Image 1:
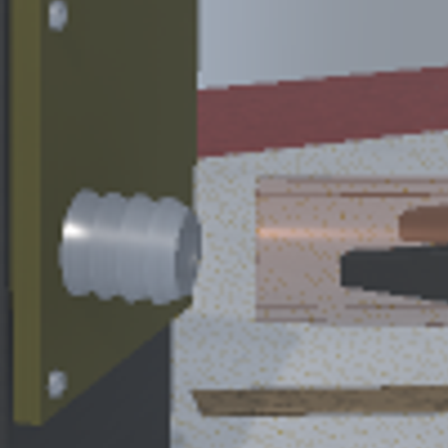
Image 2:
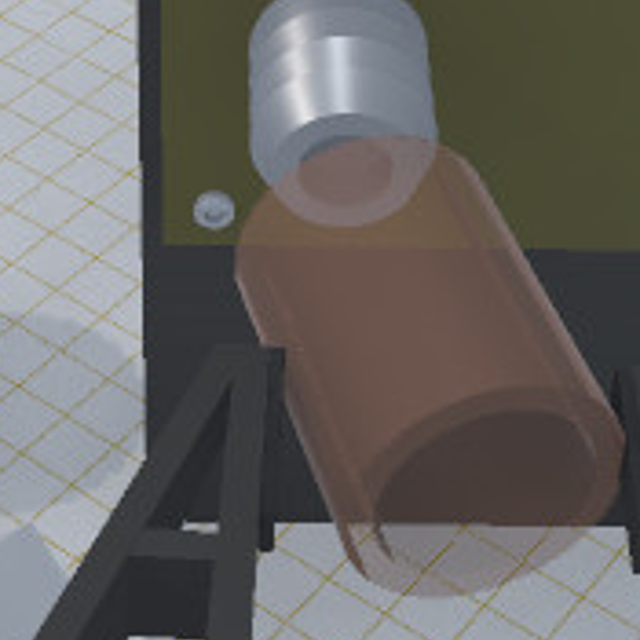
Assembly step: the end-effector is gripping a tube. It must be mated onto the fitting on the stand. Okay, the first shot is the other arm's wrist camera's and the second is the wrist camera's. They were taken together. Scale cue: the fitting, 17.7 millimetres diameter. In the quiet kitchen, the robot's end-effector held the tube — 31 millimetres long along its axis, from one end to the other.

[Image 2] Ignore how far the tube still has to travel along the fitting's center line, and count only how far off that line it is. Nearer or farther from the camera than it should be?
nearer
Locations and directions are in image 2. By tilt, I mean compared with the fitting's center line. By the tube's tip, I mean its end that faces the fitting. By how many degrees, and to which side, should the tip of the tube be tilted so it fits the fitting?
15° to the right
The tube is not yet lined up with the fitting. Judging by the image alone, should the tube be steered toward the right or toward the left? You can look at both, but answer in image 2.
Toward the left
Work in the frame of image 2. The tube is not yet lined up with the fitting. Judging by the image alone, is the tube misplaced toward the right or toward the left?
Toward the right
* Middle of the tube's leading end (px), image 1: (255, 249)
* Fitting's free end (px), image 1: (188, 253)
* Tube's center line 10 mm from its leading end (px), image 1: (320, 250)
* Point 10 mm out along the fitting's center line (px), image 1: (249, 259)
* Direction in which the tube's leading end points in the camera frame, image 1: [-0.98, -0.02, 0.17]
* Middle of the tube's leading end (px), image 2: (361, 238)
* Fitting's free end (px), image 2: (345, 171)
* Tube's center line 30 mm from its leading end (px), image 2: (481, 487)
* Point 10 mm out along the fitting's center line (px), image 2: (350, 244)
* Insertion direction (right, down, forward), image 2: [0.01, -0.64, 0.77]
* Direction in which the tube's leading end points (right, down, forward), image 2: [-0.26, -0.61, 0.75]
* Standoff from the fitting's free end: 10.8 mm
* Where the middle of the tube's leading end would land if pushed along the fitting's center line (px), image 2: (355, 159)
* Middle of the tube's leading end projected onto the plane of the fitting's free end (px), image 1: (190, 243)
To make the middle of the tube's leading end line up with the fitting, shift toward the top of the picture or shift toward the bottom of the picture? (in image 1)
Down
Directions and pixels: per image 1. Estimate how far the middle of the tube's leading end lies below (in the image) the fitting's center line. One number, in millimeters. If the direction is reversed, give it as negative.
-1.6
